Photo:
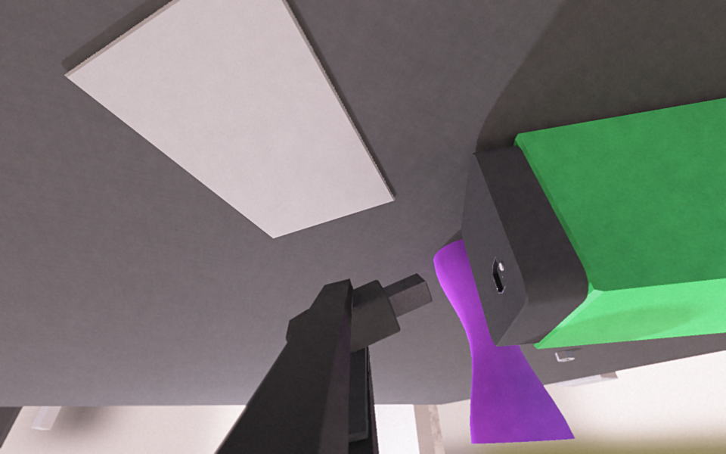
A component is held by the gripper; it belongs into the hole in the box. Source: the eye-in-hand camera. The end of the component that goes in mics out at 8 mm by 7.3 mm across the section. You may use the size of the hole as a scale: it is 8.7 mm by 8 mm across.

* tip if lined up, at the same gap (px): (425, 285)
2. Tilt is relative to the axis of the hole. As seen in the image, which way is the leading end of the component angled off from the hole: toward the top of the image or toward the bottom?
top
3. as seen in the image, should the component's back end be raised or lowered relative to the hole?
it should be raised.
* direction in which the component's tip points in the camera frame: [0.92, -0.38, 0.08]
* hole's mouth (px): (497, 277)
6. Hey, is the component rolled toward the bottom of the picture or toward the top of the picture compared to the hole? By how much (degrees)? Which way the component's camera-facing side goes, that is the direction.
up, 43°
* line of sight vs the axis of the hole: 75°
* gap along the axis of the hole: 21 mm
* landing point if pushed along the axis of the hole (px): (497, 278)
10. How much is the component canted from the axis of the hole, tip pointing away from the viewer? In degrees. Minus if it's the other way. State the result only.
+8
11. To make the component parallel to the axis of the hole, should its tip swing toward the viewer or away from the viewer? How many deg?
toward, 8°
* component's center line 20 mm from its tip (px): (364, 314)
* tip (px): (425, 287)
